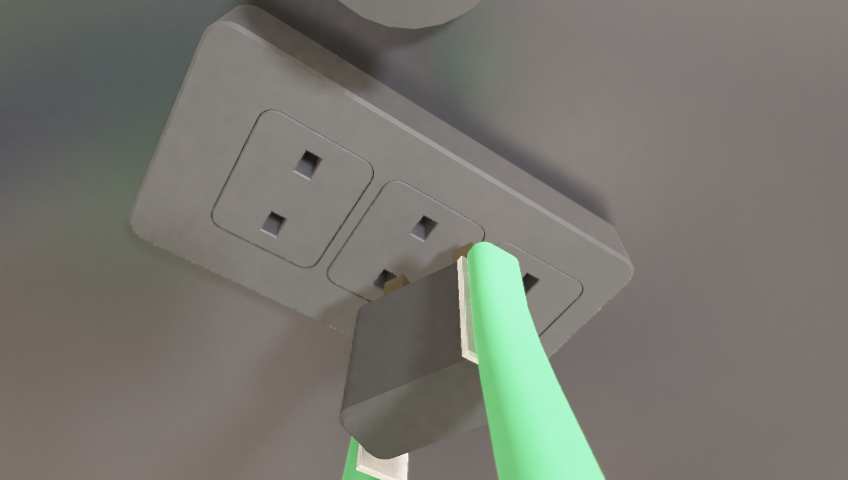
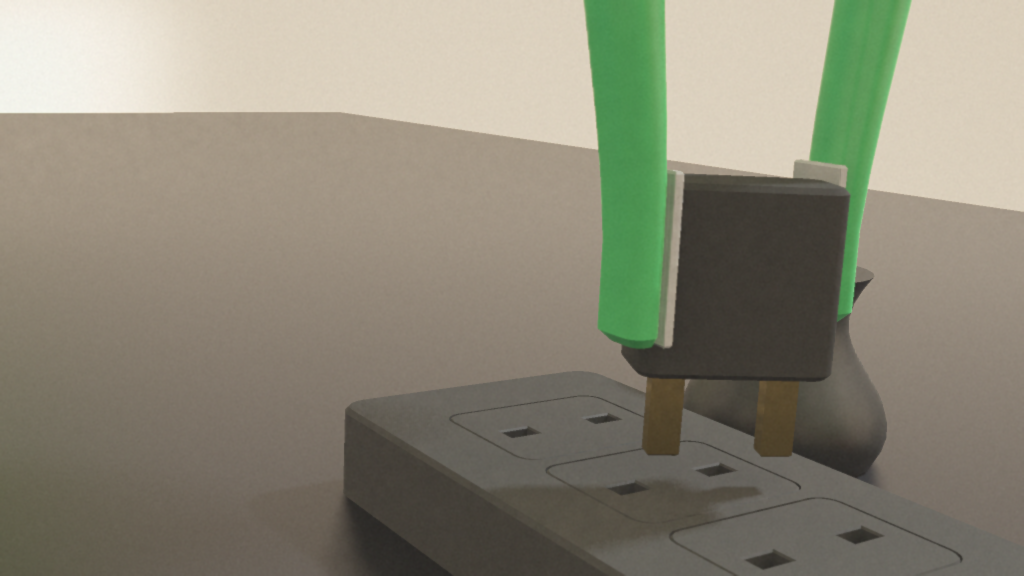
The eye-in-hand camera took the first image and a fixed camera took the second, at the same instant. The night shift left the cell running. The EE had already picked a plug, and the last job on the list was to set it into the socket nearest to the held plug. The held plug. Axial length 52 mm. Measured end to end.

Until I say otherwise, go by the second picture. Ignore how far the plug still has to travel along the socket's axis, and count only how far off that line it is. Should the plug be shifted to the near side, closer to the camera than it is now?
No
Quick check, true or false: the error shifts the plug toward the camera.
True
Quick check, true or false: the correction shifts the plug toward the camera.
False
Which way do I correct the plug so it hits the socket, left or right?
left
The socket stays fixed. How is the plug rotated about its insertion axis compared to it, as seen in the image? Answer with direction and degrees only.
clockwise 27.2 degrees
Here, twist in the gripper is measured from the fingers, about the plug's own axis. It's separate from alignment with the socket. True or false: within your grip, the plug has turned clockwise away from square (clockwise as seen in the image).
True
